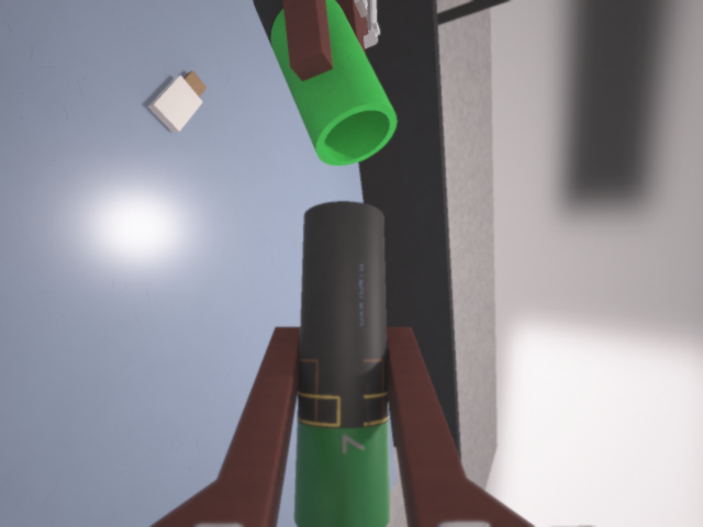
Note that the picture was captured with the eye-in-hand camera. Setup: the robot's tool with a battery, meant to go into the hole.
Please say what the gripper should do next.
Tilt the battery's back end 22 degrees right, pivoting on its tip. Move the battery 12.3 mm right and 8.4 mm away from the camera. Then slide it straight in.
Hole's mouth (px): [356, 138]
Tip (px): [343, 216]
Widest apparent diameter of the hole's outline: 73 px
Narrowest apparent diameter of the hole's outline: 42 px
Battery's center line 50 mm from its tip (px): [342, 419]
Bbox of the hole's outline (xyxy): [323, 110, 389, 161]
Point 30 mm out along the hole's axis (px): [396, 223]
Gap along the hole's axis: 25.1 mm
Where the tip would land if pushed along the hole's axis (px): [311, 140]
